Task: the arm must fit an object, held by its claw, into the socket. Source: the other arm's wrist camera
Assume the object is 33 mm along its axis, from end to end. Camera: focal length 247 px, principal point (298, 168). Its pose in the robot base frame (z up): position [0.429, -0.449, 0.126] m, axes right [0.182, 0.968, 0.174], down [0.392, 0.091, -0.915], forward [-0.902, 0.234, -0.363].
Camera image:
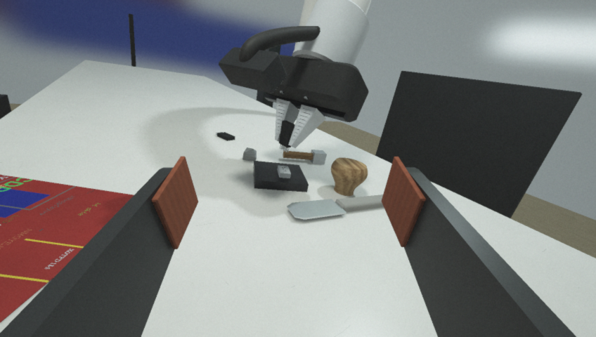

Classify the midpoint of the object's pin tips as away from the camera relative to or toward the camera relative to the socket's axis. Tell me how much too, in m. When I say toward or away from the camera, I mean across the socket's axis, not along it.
Hard to tell from this view: probably between 0.001 m away and 0.015 m away. A closer look or another angle would help.
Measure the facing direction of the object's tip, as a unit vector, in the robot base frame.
[0.00, 0.00, -1.00]
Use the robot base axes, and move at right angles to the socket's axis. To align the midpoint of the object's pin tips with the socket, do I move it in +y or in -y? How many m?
+y, 0.003 m
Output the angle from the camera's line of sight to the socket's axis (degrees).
68°
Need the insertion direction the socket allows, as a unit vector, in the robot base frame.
[0.00, 0.00, -1.00]
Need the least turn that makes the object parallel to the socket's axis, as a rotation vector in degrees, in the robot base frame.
[0, 0, 0]
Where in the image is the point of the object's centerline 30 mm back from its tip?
(288, 125)
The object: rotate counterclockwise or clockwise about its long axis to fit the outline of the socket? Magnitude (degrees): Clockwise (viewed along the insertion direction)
Can't tell exactly from this view: somewhere between 52° clockwise and 12° clockwise. I'd look again from closer, or from another side.
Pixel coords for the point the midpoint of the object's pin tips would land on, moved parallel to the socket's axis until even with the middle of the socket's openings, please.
(281, 167)
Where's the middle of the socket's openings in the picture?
(284, 169)
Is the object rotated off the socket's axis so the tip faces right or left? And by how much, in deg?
0°
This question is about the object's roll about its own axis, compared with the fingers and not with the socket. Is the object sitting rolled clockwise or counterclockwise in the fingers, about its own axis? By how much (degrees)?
Hard to tell from this view: probably between 48° clockwise and 9° clockwise. I'd look again from closer, or from another side.
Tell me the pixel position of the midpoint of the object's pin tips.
(283, 150)
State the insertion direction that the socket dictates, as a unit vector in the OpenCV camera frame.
[-0.17, 0.92, 0.36]
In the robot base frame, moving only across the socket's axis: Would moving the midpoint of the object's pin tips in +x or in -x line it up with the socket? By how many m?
Can't tell exactly from this view: probably between 0.001 m -x and 0.012 m +x. A closer look or another angle would help.
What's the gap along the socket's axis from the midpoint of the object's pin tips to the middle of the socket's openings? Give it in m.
0.022 m
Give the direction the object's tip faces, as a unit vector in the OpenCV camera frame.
[-0.17, 0.92, 0.36]
